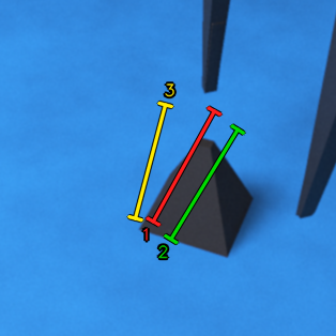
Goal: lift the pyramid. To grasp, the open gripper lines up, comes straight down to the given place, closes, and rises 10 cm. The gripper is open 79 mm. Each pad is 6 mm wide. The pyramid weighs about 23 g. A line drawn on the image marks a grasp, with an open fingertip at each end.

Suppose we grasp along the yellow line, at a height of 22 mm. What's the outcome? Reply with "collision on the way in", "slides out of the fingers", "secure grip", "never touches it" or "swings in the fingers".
never touches it
